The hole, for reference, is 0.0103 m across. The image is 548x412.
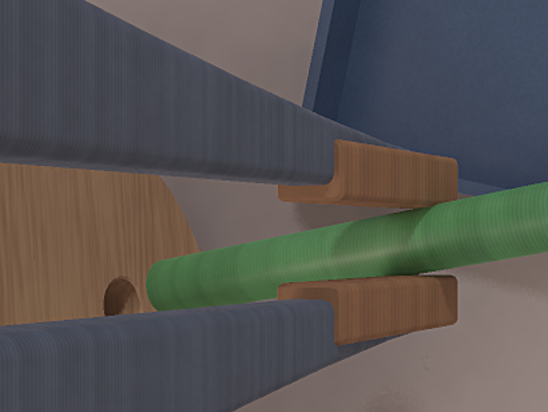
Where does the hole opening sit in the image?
(123, 305)
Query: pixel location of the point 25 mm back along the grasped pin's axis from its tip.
(273, 267)
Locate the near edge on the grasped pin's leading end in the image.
(146, 289)
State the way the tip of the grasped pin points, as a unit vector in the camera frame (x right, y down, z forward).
[-0.87, 0.16, 0.46]
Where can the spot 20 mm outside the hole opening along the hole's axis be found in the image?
(216, 298)
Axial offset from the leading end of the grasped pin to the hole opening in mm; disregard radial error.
11.1 mm
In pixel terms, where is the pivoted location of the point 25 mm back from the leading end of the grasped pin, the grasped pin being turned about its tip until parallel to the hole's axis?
(287, 278)
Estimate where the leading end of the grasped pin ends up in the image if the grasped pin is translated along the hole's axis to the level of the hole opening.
(113, 292)
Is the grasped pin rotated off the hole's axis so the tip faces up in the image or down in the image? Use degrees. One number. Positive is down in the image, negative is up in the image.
4
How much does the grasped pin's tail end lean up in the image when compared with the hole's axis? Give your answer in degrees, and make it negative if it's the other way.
4
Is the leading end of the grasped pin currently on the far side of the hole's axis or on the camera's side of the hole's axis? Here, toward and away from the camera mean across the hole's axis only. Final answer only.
Camera's side
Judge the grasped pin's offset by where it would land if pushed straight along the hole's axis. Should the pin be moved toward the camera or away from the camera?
away from the camera
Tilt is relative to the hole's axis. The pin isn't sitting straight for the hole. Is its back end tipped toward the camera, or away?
Toward
